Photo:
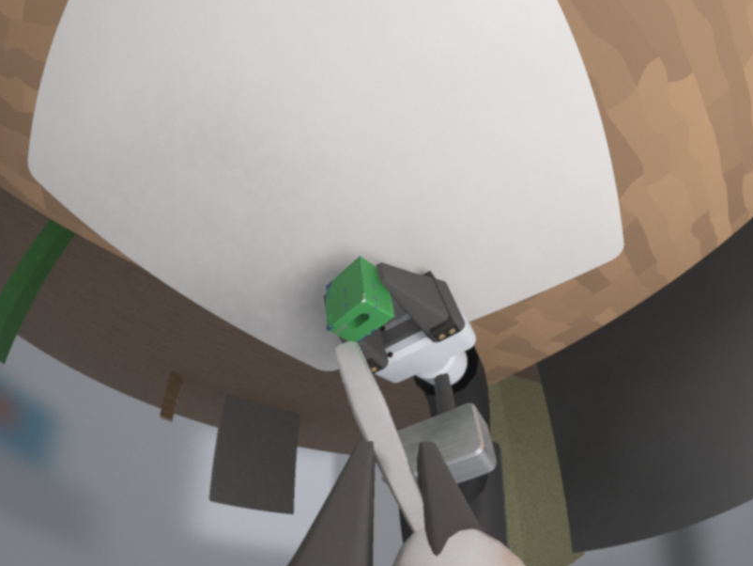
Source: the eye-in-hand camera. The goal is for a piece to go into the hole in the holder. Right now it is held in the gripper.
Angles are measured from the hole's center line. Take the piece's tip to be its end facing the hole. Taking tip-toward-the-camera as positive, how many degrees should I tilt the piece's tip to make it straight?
27.6 degrees

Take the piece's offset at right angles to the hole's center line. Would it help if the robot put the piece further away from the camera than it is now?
Yes

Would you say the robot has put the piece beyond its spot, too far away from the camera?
No

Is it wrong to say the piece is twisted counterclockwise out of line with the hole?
Yes

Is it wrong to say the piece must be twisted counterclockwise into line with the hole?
No

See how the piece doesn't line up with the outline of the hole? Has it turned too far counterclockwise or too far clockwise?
clockwise

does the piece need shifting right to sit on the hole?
yes

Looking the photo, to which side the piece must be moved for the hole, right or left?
Right

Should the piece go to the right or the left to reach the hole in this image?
The right

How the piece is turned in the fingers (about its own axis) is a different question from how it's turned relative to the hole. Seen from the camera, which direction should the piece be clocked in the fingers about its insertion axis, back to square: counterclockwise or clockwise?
clockwise

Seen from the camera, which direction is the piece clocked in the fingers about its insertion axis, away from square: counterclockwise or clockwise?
counterclockwise

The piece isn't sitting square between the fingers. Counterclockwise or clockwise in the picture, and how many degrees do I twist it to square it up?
Clockwise, 15.6°

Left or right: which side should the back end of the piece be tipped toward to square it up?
Left

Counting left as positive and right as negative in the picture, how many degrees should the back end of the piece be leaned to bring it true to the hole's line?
8.0°

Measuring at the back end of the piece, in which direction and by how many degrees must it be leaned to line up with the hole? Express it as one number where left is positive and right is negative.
+8.0°
